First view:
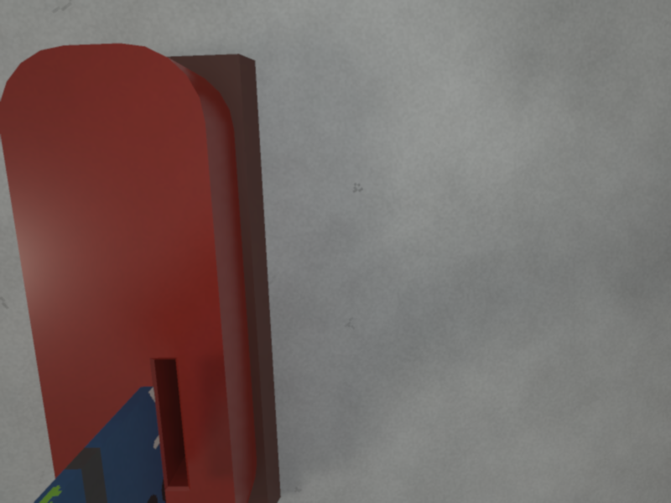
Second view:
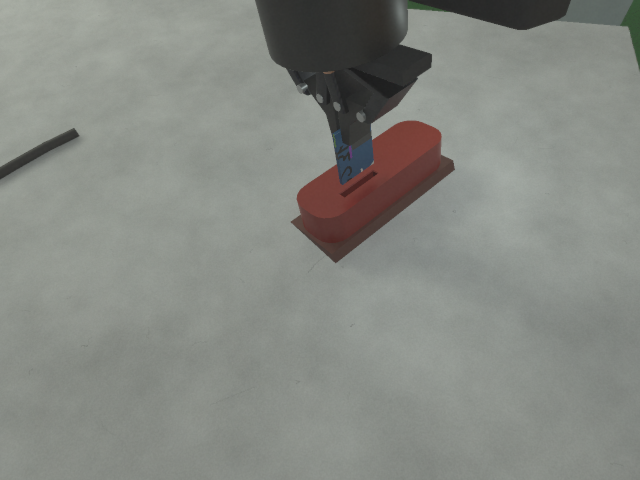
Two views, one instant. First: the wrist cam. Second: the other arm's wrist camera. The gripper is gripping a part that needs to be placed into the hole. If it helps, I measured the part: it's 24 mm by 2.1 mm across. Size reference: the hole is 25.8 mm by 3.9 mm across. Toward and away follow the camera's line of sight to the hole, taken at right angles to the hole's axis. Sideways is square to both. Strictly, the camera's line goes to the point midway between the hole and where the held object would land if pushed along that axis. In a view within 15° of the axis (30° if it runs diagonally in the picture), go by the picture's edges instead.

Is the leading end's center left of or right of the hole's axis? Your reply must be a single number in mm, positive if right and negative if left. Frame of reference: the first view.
0
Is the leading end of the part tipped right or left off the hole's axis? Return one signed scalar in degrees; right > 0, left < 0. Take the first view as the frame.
0
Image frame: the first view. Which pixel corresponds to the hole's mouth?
(170, 426)
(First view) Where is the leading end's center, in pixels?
(155, 452)
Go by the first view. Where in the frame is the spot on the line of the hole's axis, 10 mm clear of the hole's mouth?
(148, 460)
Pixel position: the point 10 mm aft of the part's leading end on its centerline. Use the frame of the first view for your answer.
(127, 492)
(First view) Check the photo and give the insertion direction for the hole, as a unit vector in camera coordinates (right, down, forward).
[0.03, -0.19, 0.98]
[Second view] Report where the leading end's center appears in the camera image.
(357, 173)
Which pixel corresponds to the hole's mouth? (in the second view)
(359, 183)
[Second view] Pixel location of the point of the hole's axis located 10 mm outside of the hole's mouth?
(357, 169)
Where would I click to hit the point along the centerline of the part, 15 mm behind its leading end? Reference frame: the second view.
(354, 151)
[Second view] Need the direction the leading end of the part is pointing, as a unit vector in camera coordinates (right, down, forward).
[0.16, 0.67, 0.72]
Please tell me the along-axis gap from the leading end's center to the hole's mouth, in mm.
7 mm
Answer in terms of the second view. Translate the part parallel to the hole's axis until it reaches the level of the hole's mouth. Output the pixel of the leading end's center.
(358, 183)
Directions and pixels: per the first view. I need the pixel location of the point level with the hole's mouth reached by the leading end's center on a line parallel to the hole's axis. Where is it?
(170, 428)
